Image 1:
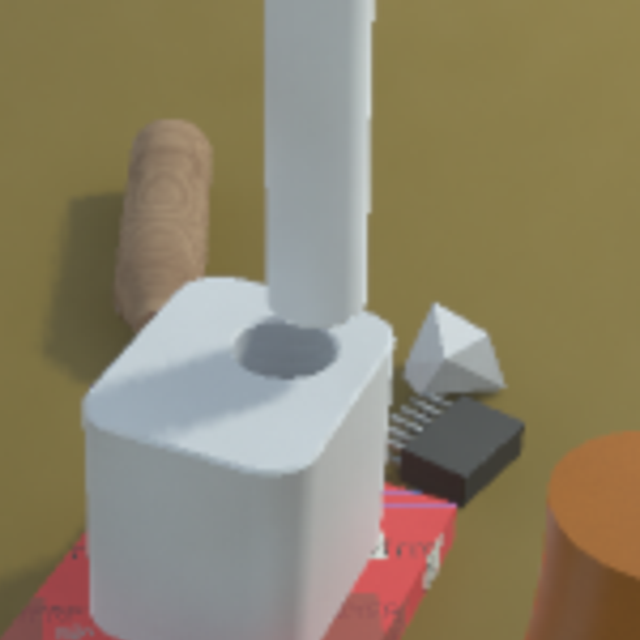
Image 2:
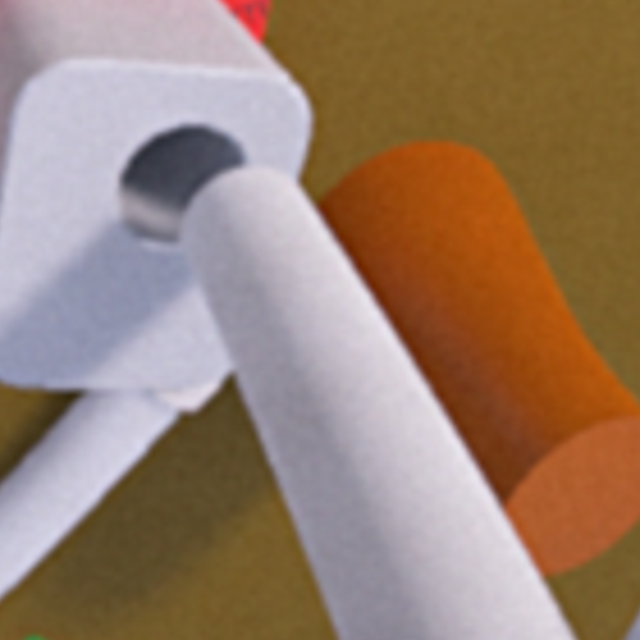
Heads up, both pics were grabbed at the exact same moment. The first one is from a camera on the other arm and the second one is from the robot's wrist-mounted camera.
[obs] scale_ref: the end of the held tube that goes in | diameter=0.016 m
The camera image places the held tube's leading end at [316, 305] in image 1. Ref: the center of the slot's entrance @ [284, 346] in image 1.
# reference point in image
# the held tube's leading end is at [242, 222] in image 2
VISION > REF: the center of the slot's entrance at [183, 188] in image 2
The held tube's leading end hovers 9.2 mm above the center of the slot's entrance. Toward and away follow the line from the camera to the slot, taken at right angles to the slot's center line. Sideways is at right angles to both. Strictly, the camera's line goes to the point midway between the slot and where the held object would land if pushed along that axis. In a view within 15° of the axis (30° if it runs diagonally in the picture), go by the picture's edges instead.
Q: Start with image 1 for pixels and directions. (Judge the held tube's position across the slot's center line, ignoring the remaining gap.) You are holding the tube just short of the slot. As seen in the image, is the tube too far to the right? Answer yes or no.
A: Yes

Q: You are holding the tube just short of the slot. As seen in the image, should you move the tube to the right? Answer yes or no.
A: No

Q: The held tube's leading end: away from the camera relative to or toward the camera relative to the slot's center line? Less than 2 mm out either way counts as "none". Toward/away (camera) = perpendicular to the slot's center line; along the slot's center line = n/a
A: none

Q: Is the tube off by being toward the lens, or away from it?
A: Toward the lens, 1.3 mm.

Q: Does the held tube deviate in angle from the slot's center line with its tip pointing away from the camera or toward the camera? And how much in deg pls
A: toward, 1.2 degrees

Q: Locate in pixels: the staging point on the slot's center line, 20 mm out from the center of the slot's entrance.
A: [288, 242]

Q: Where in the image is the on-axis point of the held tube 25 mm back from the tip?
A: [317, 167]

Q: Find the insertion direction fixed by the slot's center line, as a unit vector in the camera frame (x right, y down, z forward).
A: [-0.01, 0.84, 0.55]

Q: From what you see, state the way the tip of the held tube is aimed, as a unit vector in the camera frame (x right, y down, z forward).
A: [0.02, 0.85, 0.53]

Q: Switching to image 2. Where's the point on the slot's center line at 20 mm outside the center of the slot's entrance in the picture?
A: [228, 272]

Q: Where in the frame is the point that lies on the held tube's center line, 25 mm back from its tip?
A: [304, 339]

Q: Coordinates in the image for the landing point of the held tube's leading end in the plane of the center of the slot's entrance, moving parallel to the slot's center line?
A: [220, 186]

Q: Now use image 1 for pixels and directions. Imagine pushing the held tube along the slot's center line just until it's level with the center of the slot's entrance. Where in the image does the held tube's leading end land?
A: [314, 352]
